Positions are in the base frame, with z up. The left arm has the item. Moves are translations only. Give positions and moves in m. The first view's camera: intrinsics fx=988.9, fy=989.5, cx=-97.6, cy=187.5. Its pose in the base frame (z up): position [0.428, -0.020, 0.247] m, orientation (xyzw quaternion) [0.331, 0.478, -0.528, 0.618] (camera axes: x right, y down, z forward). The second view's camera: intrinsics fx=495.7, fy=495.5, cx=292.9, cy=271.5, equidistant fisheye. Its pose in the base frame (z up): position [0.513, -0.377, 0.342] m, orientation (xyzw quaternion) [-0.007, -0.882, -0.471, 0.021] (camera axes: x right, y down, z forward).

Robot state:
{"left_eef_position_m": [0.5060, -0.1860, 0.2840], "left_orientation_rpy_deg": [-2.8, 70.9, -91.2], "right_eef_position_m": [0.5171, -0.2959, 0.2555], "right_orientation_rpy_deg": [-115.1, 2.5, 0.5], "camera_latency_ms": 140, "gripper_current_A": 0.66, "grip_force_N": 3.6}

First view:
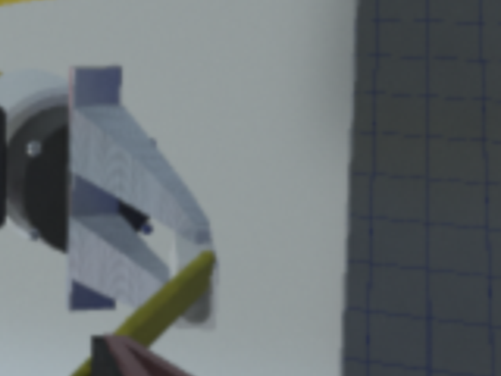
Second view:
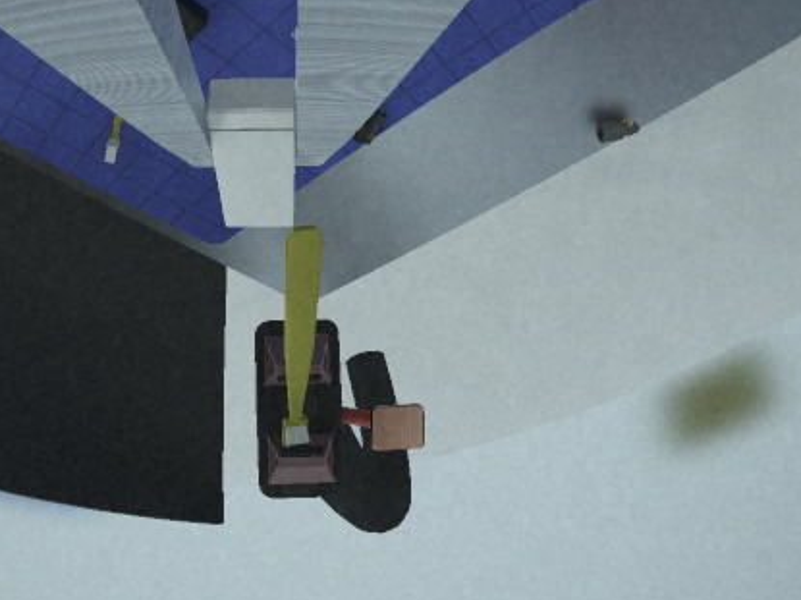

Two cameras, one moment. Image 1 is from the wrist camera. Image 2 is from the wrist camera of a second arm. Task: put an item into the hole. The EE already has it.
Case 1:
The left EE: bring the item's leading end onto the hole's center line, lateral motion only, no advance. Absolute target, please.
[0.5186, -0.1858, 0.2855]

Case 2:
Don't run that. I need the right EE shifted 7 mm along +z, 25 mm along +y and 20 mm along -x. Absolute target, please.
[0.4971, -0.2709, 0.2625]
